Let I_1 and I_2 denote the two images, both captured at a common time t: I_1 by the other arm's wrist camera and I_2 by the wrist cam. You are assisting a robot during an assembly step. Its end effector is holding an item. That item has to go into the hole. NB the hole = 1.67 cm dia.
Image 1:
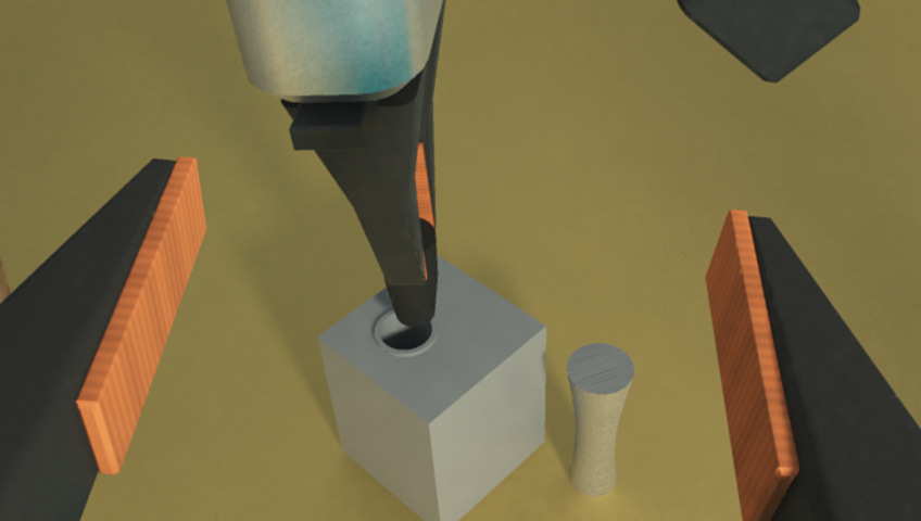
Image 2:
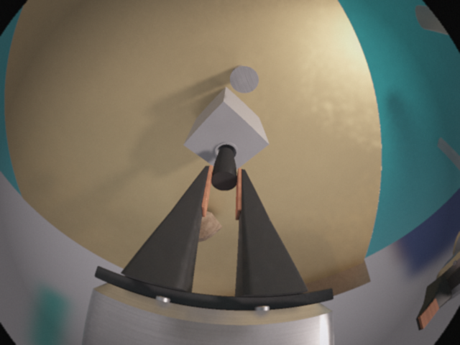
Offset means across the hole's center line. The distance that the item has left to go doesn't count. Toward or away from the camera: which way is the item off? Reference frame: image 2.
Toward the camera
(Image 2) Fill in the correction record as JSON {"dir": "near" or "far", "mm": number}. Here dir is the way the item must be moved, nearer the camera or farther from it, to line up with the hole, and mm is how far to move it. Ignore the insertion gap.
{"dir": "far", "mm": 4}
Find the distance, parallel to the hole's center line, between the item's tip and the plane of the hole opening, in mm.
8 mm
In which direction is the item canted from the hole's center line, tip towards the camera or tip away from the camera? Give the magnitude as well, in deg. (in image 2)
0 deg
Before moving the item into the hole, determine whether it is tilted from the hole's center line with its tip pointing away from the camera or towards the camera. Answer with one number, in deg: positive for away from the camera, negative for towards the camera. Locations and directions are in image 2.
0
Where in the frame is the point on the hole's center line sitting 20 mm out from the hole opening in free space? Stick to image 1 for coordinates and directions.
(400, 285)
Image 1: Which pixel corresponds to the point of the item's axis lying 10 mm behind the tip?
(412, 289)
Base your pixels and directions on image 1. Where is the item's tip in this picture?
(415, 312)
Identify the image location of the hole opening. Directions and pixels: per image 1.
(405, 330)
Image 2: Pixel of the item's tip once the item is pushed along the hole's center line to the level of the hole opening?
(225, 149)
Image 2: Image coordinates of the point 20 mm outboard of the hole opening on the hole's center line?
(225, 167)
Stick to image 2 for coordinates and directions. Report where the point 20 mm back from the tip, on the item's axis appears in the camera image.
(224, 170)
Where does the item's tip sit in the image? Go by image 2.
(225, 154)
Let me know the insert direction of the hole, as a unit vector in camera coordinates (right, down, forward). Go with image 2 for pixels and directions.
[0.03, -0.67, 0.74]
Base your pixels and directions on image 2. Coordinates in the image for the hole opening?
(226, 152)
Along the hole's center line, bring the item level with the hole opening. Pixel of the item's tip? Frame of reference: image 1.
(417, 328)
